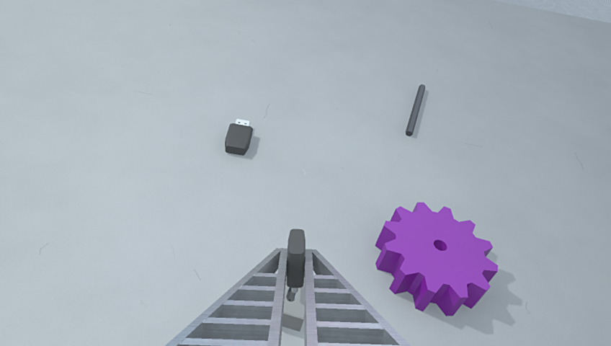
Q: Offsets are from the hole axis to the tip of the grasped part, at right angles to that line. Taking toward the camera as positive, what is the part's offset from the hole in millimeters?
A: -0.7 mm

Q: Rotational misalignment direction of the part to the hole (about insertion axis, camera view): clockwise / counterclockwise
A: counterclockwise

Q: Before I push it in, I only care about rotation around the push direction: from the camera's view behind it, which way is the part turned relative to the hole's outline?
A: Counterclockwise

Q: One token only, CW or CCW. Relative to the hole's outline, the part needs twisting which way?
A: CW

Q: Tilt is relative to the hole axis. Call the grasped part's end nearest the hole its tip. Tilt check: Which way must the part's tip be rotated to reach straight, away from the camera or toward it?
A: The tip must be rotated 2° toward the camera.

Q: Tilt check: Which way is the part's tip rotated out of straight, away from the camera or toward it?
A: The tip is rotated 2° away from the camera.

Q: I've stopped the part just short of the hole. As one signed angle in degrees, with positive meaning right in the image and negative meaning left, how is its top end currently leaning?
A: -7°
